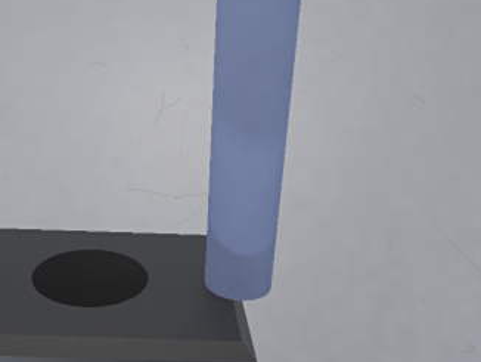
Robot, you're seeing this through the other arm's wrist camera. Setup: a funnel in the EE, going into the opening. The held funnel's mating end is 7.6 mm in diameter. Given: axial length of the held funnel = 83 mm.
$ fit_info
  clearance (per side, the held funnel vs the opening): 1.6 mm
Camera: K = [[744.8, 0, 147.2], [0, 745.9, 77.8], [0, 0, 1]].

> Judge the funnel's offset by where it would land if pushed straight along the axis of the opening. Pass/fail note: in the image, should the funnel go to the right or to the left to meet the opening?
To the left
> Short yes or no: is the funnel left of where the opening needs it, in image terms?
No
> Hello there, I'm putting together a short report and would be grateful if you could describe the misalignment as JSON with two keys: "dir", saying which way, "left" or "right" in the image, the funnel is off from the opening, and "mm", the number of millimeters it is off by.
{"dir": "right", "mm": 13.6}
